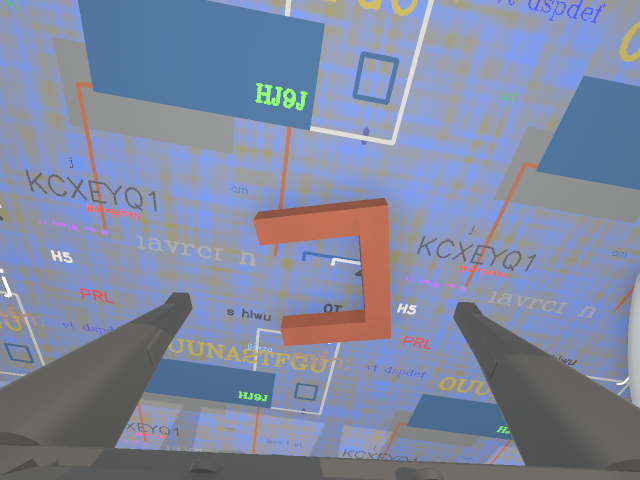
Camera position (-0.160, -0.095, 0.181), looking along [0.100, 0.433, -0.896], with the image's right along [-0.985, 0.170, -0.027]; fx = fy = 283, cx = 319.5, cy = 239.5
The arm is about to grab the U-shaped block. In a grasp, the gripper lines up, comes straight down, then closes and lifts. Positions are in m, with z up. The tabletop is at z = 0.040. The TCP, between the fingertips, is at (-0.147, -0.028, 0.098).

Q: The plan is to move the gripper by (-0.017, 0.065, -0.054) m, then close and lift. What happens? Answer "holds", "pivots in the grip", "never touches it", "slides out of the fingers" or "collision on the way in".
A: collision on the way in

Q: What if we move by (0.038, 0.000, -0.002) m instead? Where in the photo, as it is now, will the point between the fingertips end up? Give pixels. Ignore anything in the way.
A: (227, 314)

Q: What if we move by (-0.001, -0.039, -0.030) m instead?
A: (311, 181)

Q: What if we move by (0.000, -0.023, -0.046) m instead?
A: (316, 205)

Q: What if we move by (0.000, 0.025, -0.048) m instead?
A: (331, 284)
